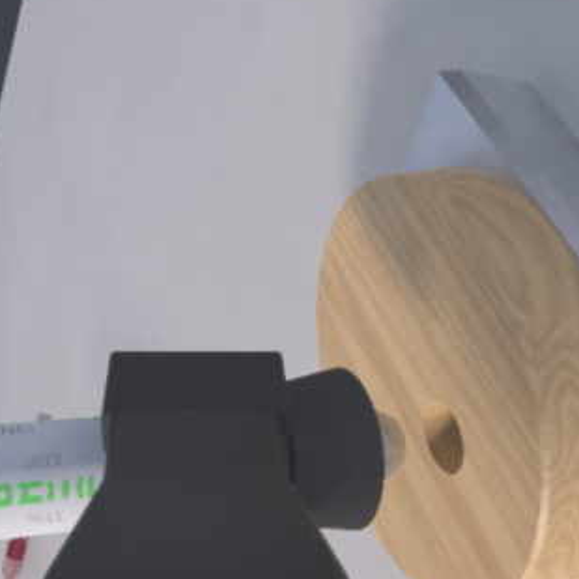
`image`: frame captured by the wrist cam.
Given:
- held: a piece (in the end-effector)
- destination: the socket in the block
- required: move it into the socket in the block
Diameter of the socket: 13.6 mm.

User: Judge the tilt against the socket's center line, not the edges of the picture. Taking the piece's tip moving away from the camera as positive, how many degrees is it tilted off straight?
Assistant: 4°
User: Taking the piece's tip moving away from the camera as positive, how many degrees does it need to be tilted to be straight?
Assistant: -4°
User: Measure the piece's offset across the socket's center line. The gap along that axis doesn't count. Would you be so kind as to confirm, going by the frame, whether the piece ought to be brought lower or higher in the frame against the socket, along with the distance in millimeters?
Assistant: Lower, 0.9 mm
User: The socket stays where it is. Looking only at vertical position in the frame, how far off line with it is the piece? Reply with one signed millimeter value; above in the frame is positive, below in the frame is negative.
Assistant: +0.9 mm
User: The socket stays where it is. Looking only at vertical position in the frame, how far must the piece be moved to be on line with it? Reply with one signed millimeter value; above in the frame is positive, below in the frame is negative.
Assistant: -0.9 mm
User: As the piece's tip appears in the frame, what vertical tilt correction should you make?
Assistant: Tip tilted up
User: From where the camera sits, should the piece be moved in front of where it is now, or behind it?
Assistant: behind
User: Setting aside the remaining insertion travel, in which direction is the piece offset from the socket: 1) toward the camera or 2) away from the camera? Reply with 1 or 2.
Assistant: 1
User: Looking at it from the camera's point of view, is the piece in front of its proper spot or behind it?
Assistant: front
